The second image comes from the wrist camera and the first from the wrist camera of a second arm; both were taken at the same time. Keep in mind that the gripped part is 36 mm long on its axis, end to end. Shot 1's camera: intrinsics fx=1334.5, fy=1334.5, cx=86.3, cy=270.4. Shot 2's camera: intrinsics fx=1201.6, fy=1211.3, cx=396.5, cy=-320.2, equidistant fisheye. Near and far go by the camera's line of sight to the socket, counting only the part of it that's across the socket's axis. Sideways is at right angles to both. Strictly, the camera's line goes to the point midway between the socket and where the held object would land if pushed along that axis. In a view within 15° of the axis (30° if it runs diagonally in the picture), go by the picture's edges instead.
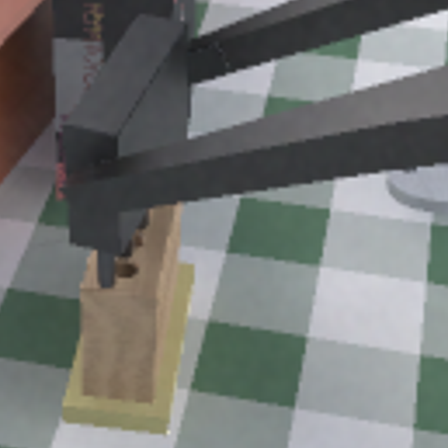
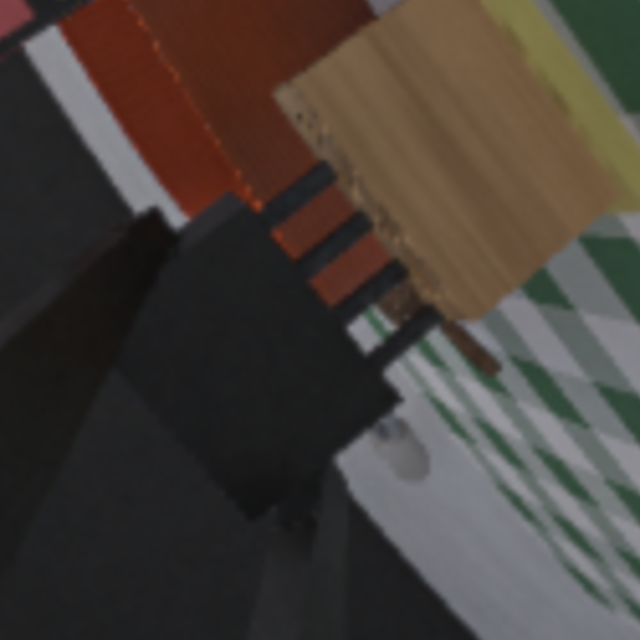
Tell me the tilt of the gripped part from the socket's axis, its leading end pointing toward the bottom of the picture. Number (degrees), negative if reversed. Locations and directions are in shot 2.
-2
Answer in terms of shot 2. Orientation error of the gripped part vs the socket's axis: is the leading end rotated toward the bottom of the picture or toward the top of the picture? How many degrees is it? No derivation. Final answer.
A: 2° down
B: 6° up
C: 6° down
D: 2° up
D
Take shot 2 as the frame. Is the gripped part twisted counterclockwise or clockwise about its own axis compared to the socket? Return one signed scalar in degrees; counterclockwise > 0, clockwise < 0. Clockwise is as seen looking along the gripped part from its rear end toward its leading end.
-12
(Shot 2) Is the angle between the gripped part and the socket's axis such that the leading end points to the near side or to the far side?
Near side
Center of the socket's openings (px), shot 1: [134, 225]
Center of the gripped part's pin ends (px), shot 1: [132, 238]
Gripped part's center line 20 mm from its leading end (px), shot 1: [130, 148]
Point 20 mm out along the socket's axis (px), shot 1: [136, 133]
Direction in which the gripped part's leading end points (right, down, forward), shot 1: [0.04, 0.73, 0.68]
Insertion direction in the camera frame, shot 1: [0.01, 0.76, 0.65]
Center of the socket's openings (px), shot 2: [367, 208]
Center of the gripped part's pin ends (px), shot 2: [385, 242]
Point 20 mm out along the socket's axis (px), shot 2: [238, 302]
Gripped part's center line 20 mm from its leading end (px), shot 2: [260, 342]
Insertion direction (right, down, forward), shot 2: [0.76, -0.45, 0.46]
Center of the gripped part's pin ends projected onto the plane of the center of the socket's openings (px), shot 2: [390, 238]
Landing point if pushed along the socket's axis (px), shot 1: [132, 242]
